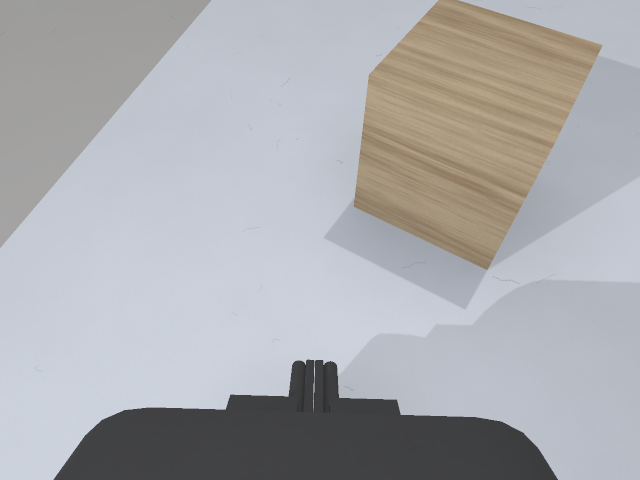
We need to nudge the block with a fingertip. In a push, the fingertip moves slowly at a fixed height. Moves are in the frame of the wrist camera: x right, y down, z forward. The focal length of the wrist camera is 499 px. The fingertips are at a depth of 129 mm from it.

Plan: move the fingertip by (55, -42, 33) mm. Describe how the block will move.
It slides, and turns counterclockwise by about 20° (seen from above).

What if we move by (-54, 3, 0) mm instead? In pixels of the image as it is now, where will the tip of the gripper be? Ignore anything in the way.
(105, 403)

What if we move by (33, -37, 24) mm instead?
(424, 246)

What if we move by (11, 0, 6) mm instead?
(353, 382)

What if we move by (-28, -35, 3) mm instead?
(208, 253)
